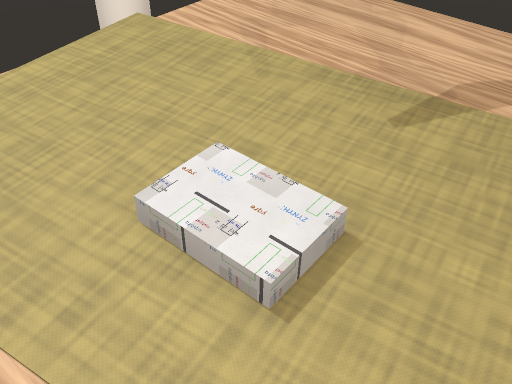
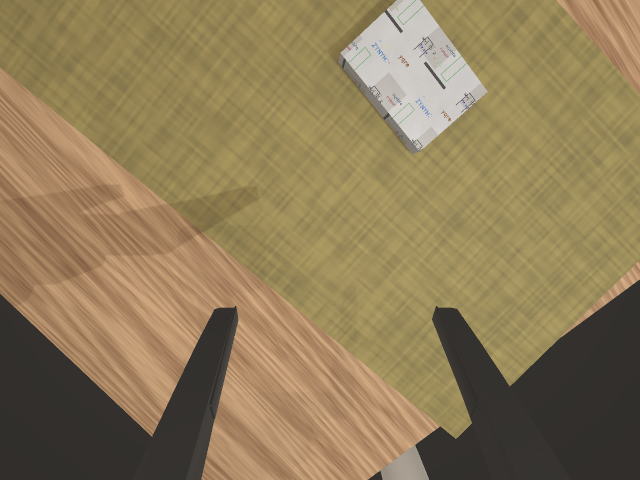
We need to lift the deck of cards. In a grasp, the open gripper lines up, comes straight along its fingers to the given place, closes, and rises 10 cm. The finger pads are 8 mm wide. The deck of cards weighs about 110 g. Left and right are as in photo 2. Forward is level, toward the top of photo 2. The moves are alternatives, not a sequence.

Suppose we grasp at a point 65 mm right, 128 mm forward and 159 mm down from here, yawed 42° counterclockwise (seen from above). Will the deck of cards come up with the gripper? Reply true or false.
false

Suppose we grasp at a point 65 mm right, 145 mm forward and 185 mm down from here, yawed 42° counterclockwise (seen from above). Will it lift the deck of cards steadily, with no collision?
No

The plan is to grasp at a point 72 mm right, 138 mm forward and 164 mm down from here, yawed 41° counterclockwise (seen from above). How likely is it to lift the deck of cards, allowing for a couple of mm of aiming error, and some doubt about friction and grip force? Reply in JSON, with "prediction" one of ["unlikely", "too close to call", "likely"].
{"prediction": "likely"}

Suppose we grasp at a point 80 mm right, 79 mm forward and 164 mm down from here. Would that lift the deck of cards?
No.

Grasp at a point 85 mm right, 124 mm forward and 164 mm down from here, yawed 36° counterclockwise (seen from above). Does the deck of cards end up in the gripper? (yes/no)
yes

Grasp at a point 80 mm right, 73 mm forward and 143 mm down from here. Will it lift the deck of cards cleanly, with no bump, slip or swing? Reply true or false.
false

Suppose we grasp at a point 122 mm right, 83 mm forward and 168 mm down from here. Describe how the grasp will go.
A finger hits the deck of cards on the way in.

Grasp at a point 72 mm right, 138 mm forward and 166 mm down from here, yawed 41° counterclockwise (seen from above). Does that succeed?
Yes

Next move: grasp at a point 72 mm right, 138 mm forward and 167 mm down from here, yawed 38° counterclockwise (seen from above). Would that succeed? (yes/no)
yes

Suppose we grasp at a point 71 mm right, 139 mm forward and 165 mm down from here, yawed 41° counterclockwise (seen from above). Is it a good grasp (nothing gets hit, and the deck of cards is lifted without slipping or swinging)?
Yes.

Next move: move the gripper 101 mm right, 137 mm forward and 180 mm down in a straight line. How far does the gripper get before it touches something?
About 209 mm

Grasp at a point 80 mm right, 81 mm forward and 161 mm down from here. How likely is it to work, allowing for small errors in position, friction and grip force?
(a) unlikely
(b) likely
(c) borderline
a

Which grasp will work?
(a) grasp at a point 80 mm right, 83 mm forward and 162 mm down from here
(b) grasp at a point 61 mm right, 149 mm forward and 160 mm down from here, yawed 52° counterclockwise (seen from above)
(b)

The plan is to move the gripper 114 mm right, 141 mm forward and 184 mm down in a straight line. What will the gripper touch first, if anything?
The deck of cards

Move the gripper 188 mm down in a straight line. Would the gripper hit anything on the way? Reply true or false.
true
